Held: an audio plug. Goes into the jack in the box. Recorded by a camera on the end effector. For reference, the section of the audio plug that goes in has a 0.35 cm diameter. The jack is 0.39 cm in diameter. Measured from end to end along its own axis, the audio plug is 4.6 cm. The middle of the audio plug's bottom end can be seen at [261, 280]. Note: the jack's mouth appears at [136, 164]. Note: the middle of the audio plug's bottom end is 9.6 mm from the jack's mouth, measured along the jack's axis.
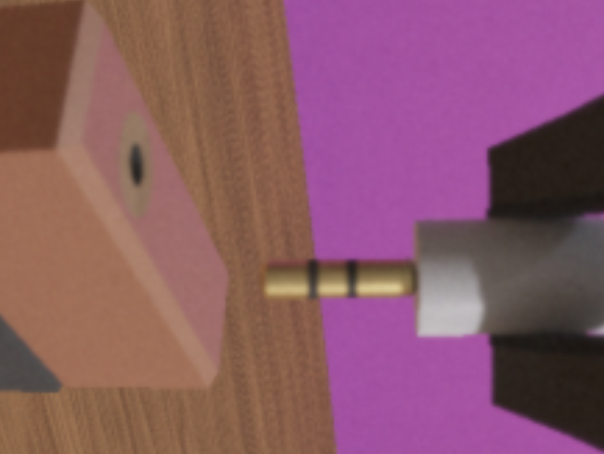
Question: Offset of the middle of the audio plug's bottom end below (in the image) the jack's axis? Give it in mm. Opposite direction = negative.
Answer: 11
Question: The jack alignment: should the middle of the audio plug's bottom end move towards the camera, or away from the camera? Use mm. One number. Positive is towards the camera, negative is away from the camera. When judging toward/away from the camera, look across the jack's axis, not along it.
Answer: 6
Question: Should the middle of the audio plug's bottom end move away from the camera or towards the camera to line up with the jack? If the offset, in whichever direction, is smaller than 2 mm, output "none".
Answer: Towards
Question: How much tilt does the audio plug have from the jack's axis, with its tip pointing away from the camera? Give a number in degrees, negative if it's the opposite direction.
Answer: -8
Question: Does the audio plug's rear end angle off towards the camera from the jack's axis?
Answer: No
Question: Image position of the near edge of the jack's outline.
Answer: [129, 163]
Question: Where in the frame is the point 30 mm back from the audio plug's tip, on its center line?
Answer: [589, 275]
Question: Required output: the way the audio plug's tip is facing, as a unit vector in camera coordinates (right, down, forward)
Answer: [-0.99, 0.01, 0.13]
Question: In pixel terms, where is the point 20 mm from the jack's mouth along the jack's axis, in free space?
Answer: [363, 155]
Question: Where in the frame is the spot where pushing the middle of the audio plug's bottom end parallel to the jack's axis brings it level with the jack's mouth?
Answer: [160, 281]
